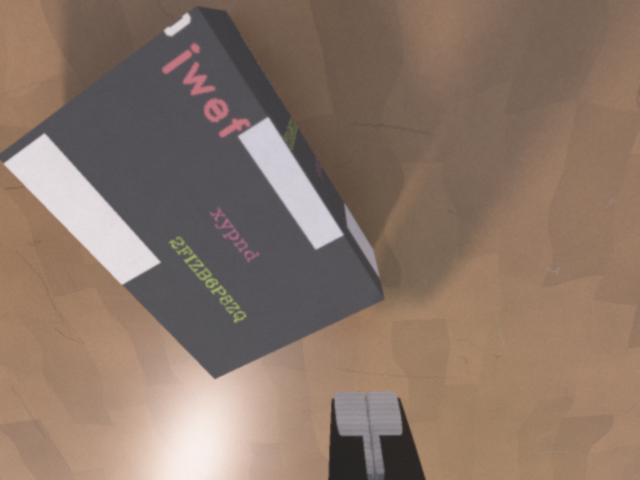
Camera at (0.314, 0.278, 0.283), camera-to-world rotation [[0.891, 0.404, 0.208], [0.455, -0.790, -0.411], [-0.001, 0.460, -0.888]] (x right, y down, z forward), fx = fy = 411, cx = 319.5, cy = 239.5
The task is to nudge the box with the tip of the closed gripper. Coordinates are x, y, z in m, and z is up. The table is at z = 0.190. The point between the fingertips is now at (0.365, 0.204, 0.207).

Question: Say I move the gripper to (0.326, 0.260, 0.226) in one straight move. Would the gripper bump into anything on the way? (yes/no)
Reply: no
